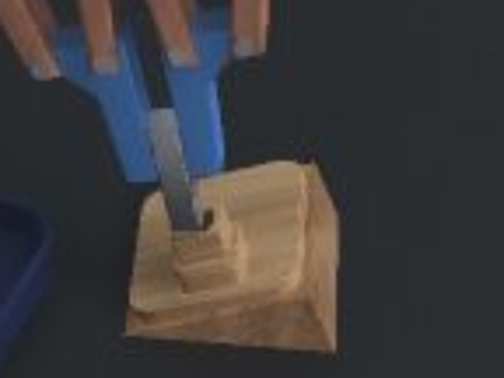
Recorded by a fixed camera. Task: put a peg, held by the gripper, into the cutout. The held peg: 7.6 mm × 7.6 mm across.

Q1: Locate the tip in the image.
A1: x=187, y=220
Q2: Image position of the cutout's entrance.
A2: x=195, y=221
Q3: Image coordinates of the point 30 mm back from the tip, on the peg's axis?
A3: x=163, y=120
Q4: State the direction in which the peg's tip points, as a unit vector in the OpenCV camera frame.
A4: [0.24, 0.78, 0.58]
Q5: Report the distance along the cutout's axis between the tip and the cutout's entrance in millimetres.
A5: 3.2 mm
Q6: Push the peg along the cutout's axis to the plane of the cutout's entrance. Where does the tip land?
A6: x=192, y=230
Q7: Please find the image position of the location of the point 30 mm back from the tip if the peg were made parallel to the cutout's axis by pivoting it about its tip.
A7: x=147, y=124
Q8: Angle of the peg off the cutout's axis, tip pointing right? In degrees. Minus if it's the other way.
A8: -7
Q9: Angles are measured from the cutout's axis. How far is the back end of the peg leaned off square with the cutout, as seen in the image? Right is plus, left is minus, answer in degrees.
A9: 7°
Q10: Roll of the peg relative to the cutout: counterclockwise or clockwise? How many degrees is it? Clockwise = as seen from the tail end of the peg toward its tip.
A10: Can't tell exactly from this view: somewhere between 25 deg clockwise and 22 deg counterclockwise. I'd look again from closer, or from another side.
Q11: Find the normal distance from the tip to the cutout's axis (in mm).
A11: 3.5 mm
